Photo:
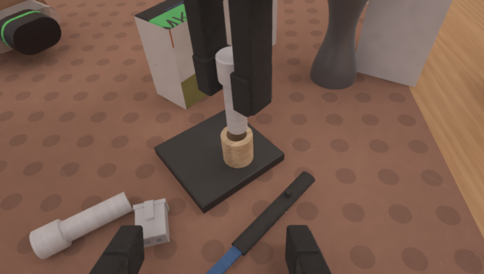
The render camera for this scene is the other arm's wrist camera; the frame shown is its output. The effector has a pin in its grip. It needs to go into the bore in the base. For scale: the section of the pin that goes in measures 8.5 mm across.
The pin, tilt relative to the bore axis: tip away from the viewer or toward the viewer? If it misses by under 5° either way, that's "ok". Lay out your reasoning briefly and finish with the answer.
If it were straight, the pin would be seen about 46° from end-on
It's seen about 46° from end-on
Its tail end leans 46 - 46 = 0°
Answer: ok
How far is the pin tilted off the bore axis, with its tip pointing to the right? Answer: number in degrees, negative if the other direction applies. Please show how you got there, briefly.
Tip at (237,127)
30 mm back along its center line: (232,66)
If it were straight, that would be at (233,66)
The difference has a component of 0.3 px to the left
At about 2.83 px/mm, that's 0.3 / 2.83 = 0.1 mm
Its tail end leans asin(0.1 / 30) = 0° that way
Answer: 0
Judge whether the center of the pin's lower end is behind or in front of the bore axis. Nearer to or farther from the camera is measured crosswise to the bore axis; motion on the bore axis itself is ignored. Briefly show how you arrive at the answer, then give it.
Tip at (237,127), bore at (236,133)
Gap along the axis ≈ 1.6 mm
Pushed straight in, it lands at (237,130)
Its miss has a component of 3.7 px away from the viewer
Scale that way ≈ 1.67 px/mm
Offset = 3.7 / 1.67 = 2.2 mm
Answer: Behind
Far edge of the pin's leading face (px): (237,120)
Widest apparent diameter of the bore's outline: 21 px
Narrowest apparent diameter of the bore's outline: 15 px
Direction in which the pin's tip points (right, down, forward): [0.05, 0.69, 0.72]
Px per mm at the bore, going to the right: 2.4
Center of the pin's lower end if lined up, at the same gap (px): (236,131)
